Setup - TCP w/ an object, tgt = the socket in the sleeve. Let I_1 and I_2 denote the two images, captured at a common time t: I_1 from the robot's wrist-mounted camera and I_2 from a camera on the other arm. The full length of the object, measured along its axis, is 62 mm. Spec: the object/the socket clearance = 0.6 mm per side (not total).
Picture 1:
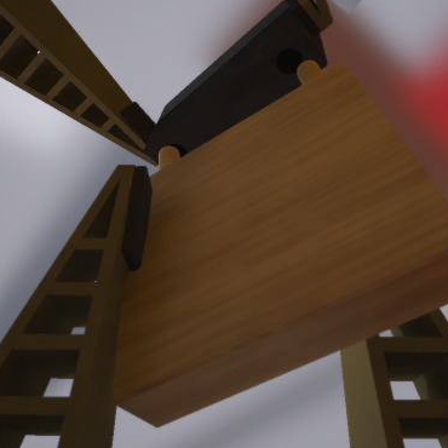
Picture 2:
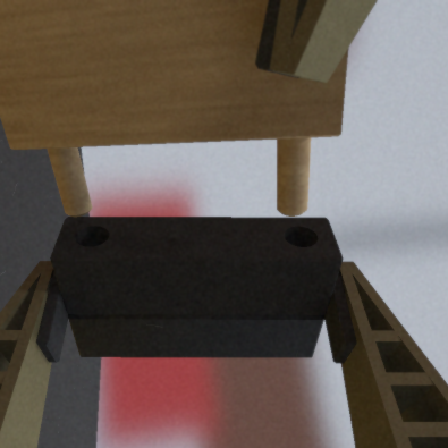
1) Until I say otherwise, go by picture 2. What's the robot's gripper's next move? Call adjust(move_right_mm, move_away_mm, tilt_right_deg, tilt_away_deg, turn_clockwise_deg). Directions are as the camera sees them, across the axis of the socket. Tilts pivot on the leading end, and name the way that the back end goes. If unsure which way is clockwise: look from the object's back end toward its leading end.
adjust(2.9, 0.0, 5, -10, -11)
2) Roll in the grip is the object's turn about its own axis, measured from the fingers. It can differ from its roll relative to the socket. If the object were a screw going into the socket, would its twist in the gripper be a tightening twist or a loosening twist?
It would be a loosening twist of 32 degrees.
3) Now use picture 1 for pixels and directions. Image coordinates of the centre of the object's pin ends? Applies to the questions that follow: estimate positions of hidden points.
(235, 113)
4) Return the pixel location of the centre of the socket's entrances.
(228, 111)
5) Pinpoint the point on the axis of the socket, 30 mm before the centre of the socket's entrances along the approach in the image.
(214, 176)
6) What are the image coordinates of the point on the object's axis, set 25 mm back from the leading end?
(250, 176)
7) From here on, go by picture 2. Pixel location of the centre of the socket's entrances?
(196, 236)
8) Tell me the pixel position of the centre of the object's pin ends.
(179, 212)
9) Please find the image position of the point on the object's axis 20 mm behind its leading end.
(164, 90)
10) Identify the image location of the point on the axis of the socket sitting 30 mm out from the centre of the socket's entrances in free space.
(196, 63)
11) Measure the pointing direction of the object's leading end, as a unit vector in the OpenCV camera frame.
[0.10, 0.84, 0.54]
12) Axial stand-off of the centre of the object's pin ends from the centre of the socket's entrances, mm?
5.5 mm
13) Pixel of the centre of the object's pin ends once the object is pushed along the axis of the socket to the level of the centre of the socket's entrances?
(180, 236)
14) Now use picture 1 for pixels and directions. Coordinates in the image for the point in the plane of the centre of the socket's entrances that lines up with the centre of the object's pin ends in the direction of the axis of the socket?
(236, 103)
